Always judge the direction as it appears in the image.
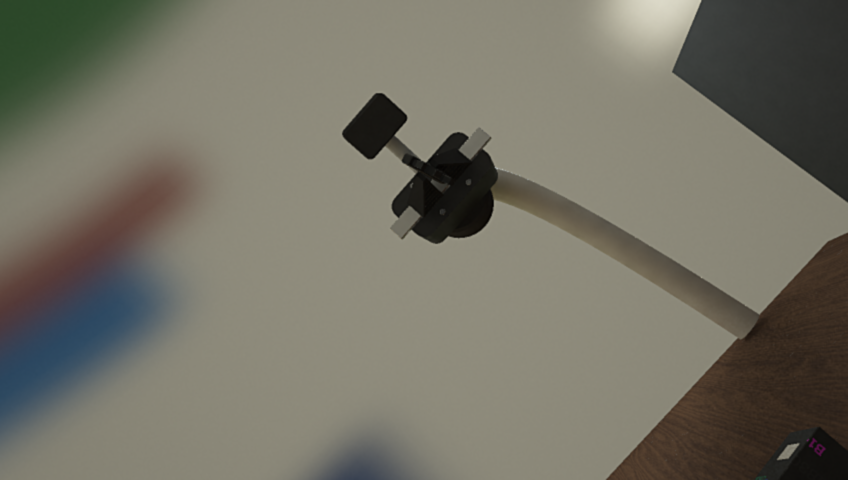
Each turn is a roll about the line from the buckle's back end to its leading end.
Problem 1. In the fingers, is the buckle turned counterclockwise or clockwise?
counterclockwise
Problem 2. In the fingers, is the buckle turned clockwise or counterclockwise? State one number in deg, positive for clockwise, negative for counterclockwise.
-12
